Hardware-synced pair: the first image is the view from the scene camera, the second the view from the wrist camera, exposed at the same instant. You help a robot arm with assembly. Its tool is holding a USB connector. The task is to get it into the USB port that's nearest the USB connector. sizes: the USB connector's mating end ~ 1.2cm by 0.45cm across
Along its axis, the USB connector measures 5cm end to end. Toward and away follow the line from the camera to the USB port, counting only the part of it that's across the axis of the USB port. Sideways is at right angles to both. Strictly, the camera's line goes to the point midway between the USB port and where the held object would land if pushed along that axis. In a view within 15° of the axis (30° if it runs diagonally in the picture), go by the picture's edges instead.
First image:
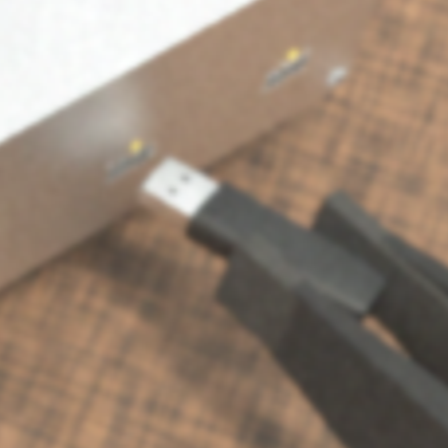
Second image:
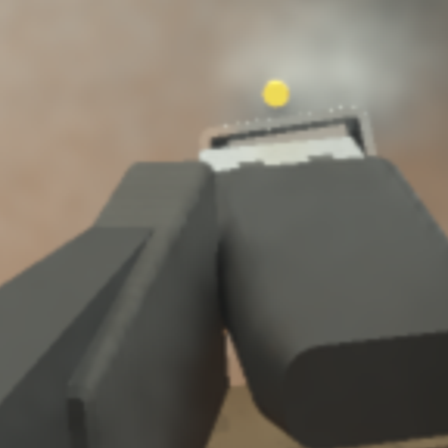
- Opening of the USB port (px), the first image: (131, 161)
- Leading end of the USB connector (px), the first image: (152, 178)
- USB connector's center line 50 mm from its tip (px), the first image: (371, 304)
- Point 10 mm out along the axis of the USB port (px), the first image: (164, 192)
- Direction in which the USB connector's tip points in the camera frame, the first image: [-0.78, -0.48, 0.41]
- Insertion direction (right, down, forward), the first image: [-0.58, -0.61, 0.54]
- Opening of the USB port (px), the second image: (289, 154)
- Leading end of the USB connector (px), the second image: (277, 170)
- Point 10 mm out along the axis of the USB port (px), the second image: (273, 194)
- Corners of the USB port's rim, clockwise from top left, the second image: (208, 137), (358, 114), (369, 171), (220, 193)
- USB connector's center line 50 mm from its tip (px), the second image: (394, 388)
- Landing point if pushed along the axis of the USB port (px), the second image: (287, 146)
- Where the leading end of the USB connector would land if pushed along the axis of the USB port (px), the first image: (131, 159)
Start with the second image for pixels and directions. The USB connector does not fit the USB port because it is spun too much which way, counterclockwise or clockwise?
clockwise
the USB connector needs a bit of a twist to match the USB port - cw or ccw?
ccw
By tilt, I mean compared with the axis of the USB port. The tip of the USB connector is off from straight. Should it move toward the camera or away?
toward
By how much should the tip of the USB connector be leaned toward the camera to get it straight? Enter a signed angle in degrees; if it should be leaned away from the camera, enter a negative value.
9°
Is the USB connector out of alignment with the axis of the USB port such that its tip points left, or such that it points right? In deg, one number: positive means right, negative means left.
-13
